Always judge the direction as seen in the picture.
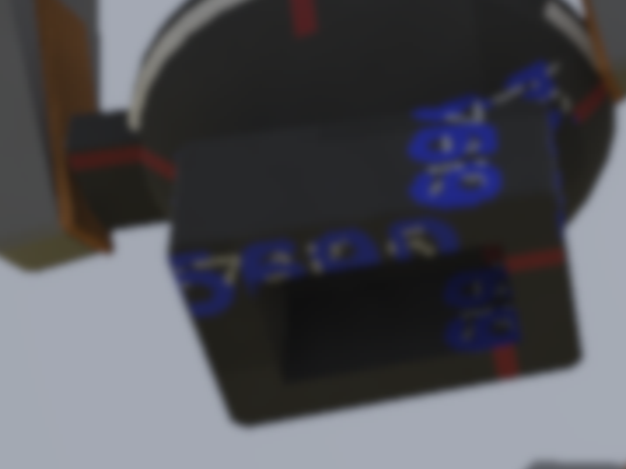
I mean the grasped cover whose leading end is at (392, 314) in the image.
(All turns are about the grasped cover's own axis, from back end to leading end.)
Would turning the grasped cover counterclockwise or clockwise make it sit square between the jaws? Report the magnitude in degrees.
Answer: 11 deg counterclockwise

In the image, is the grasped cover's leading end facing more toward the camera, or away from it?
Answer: toward

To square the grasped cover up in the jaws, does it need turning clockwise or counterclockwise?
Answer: counterclockwise
